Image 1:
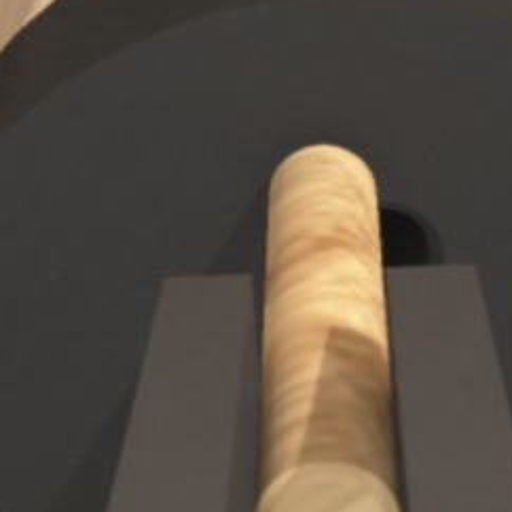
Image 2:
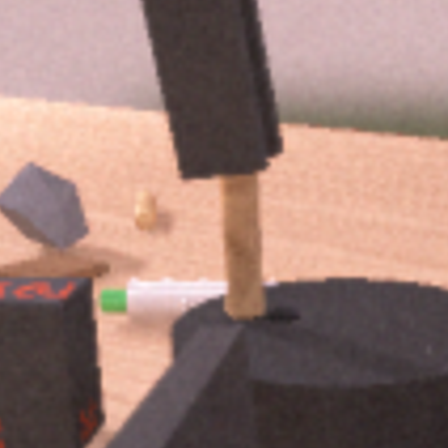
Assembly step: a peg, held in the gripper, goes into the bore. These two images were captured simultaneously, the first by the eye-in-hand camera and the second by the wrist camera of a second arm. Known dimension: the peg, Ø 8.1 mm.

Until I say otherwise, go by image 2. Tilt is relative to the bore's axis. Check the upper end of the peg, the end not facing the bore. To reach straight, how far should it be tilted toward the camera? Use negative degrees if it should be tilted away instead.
-5°
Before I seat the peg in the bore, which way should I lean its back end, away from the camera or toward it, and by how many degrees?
Away from the camera, by 5 degrees.
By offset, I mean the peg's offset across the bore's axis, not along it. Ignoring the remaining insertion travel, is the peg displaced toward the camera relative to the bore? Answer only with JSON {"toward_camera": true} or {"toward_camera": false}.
{"toward_camera": true}
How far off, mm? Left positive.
7.9 mm
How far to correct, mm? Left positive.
-7.9 mm
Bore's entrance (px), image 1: x=379, y=262
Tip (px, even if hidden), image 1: x=322, y=190
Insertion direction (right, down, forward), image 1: [-0.05, -0.45, 0.89]
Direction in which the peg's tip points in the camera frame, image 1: [0.03, -0.47, 0.88]
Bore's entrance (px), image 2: x=282, y=314
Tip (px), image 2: x=246, y=314
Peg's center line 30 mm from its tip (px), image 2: x=239, y=179
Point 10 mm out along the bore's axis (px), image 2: x=281, y=270
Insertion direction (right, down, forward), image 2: [-0.02, 0.95, 0.32]
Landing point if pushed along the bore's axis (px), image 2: x=246, y=319
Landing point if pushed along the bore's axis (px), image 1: x=321, y=184
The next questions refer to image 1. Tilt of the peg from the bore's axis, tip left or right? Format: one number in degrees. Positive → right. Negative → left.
5
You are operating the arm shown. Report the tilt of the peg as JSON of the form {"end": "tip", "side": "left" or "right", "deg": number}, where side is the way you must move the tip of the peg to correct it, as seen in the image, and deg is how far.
{"end": "tip", "side": "left", "deg": 5}
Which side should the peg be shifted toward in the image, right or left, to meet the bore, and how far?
Right, 2.9 mm
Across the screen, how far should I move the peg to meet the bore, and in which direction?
2.9 mm to the right
